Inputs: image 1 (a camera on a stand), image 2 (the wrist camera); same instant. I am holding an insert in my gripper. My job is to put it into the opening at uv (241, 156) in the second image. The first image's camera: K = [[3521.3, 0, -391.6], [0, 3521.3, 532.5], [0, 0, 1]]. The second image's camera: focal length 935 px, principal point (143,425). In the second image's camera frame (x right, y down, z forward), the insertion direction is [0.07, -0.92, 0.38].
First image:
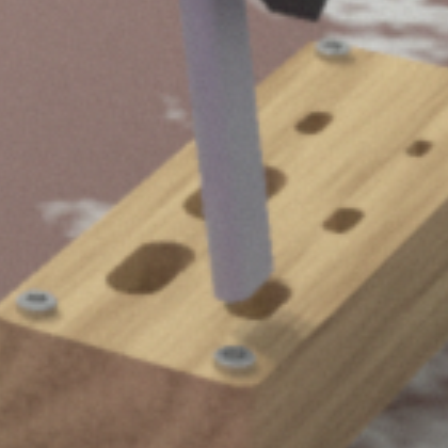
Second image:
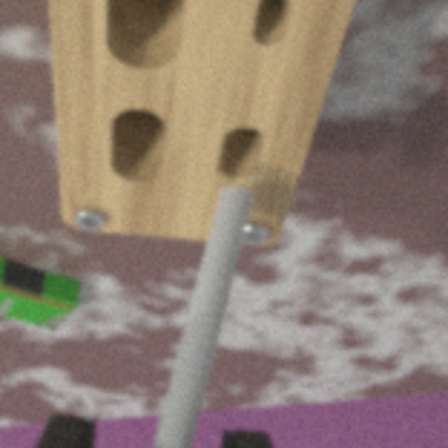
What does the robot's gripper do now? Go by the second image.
Tilt the insert's back end 10 degrees right and 2 degrees toward the camera, pivoting on its leading end. Move the insert 0.001 m right and 0.007 m toward the camera. Then push it straight in.
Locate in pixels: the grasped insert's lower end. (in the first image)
(244,281)
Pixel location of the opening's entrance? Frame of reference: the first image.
(261,297)
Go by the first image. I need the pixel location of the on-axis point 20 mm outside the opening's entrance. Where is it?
(273,176)
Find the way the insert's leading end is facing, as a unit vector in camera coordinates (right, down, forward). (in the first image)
[0.19, 0.86, 0.48]
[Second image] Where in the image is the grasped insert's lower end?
(234,207)
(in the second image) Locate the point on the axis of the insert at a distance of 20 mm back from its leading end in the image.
(209,305)
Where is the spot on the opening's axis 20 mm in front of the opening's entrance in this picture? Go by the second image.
(237,254)
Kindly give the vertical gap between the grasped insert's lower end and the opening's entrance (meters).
0.006
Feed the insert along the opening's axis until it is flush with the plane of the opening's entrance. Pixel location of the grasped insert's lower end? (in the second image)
(235,180)
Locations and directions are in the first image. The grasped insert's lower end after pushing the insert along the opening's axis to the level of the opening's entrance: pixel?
(240,315)
